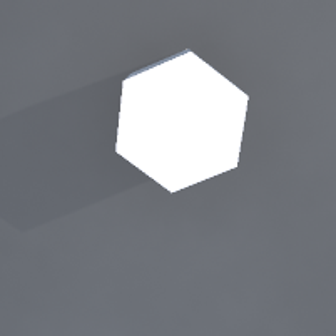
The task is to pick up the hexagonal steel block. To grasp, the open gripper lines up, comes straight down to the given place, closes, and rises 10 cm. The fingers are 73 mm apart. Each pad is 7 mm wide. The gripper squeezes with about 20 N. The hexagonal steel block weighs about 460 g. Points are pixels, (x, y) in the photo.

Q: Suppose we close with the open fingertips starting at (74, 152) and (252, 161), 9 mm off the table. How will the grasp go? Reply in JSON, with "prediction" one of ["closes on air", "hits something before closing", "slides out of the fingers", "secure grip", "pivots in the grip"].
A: {"prediction": "slides out of the fingers"}
